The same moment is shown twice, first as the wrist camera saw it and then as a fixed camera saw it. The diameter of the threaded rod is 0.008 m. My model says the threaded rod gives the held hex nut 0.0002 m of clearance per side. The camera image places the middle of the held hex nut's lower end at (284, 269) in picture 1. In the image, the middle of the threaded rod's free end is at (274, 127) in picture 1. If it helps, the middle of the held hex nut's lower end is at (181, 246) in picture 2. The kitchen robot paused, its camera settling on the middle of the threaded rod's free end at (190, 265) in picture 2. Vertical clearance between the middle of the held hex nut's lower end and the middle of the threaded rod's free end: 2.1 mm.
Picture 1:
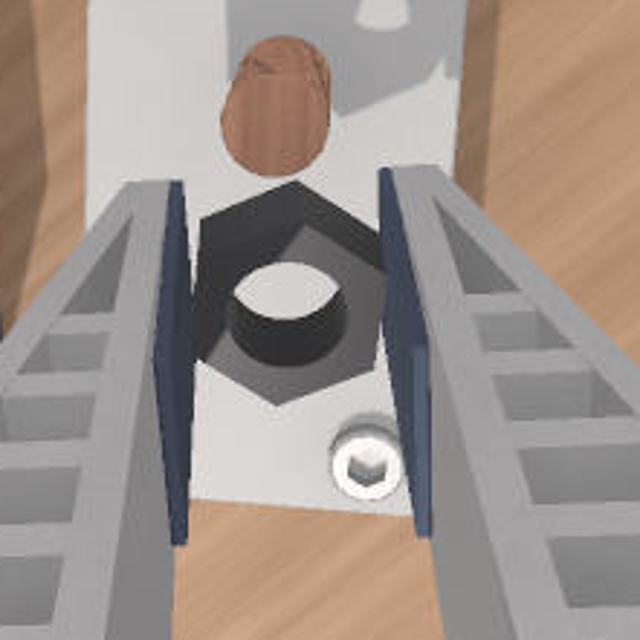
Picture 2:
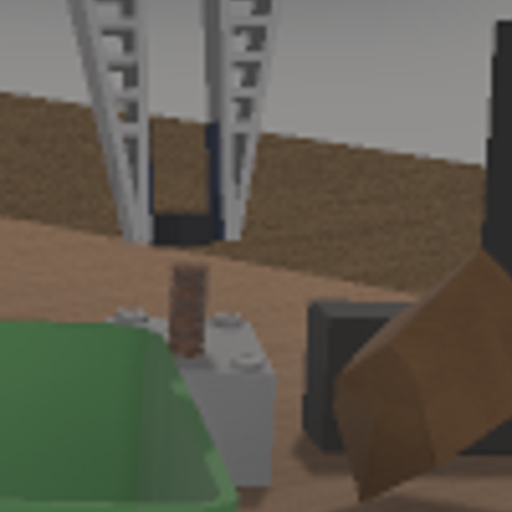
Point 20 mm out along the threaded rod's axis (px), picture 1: (258, 200)
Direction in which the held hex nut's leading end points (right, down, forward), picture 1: [0.06, -0.43, 0.90]
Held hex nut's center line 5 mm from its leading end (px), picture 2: (180, 222)
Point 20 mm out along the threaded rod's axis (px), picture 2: (196, 166)
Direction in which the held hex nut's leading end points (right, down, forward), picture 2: [0.03, 0.99, -0.12]
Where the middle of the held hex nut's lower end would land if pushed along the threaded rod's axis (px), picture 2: (180, 257)
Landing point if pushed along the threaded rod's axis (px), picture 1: (285, 260)

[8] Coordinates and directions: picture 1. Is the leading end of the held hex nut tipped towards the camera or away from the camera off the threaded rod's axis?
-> Towards

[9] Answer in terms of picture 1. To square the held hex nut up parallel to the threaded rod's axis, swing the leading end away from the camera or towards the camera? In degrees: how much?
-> 10° away

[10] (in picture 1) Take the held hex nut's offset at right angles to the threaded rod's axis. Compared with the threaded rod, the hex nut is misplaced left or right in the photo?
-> Right

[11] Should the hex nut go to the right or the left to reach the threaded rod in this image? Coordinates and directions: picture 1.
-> The left

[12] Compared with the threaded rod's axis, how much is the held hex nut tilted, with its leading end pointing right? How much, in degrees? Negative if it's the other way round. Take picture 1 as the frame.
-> -5

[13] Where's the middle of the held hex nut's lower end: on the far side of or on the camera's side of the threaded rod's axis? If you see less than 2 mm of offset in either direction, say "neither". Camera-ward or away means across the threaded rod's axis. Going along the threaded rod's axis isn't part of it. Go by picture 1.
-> Far side

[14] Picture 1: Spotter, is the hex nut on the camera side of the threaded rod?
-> No
